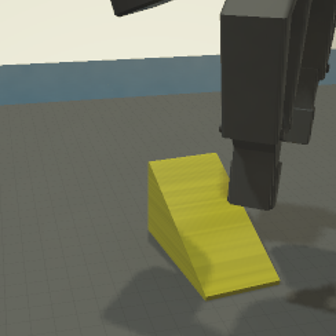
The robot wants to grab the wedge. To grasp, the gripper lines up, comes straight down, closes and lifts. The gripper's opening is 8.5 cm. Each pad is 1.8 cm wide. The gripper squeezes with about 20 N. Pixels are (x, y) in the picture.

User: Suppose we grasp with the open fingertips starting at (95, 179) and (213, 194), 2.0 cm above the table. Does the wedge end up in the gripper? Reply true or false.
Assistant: false
